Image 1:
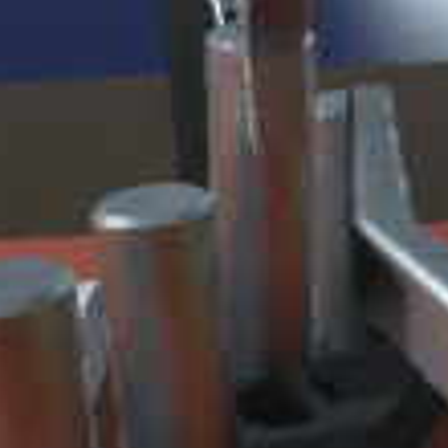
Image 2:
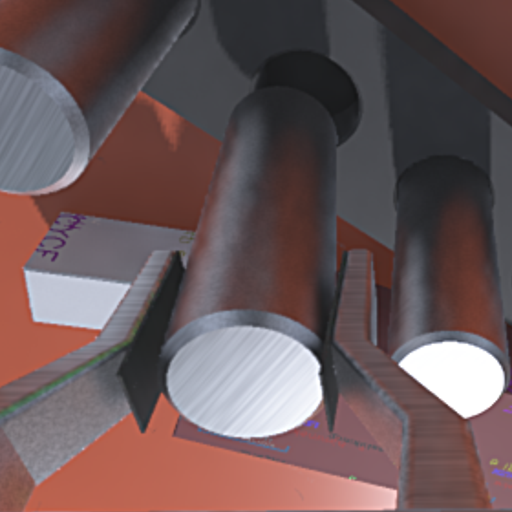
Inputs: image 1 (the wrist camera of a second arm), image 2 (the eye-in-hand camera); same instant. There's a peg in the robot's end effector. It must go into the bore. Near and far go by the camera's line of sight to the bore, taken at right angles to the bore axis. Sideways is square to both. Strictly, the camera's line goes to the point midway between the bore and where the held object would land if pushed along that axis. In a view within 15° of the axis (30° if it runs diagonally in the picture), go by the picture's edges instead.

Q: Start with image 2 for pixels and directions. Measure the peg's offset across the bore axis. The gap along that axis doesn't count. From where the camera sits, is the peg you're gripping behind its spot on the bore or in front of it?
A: Behind

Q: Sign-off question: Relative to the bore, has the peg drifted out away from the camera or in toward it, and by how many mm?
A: Out away from the camera, 5.2 mm

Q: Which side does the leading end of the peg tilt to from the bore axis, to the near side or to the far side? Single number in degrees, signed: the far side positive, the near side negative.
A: 5

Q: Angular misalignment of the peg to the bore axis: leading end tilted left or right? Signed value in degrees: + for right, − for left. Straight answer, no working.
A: -4

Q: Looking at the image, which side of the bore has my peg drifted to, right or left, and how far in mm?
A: Left, 3.0 mm

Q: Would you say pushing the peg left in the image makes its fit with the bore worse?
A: Yes
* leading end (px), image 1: (266, 358)
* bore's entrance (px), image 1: (285, 399)
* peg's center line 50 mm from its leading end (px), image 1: (262, 183)
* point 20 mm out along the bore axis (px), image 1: (279, 329)
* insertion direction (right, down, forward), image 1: [0.06, 0.97, 0.25]
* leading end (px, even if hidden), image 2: (283, 134)
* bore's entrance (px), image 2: (306, 102)
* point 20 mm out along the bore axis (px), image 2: (295, 140)
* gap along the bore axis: 10.1 mm
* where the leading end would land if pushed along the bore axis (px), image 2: (289, 115)
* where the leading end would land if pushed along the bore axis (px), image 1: (269, 393)
